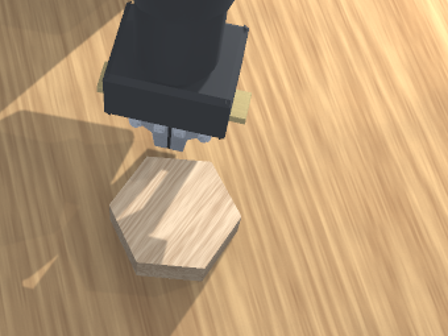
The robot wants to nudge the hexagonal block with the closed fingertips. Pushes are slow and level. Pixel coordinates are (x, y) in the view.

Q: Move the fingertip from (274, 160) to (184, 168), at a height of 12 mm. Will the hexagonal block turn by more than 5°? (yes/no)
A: yes
